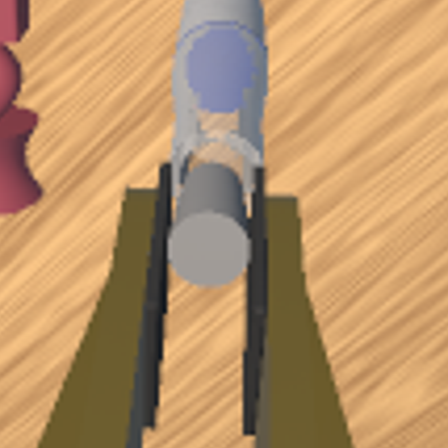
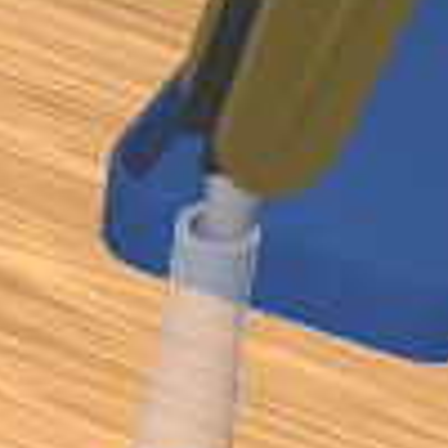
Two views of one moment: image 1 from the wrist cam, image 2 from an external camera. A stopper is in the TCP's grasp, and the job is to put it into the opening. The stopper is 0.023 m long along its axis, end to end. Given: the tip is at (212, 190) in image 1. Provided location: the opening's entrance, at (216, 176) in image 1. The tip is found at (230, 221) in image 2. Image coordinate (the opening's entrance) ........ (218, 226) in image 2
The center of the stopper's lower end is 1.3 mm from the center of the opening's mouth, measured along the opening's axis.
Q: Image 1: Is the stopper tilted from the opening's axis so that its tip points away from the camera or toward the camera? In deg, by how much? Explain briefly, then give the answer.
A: Tip at (212, 190)
20 mm back along its center line: (209, 242)
If it were straight, that would be at (210, 239)
The difference has a component of 2.3 px away from the camera
At about 6.01 px/mm, that's 2.3 / 6.01 = 0.4 mm
Its back end leans asin(0.4 / 20) = 1° that way, so its tip points toward the camera
So: Toward, 1 degree
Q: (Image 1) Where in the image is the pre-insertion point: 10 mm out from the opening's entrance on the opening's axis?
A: (215, 199)
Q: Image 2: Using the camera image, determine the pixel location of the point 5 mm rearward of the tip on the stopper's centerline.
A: (234, 200)
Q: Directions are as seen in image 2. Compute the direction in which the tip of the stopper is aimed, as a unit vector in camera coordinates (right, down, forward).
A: [-0.06, 0.72, 0.69]
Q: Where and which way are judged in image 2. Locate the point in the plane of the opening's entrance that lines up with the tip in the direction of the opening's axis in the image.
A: (229, 227)
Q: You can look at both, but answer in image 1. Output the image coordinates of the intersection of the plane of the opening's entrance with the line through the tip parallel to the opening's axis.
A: (213, 187)
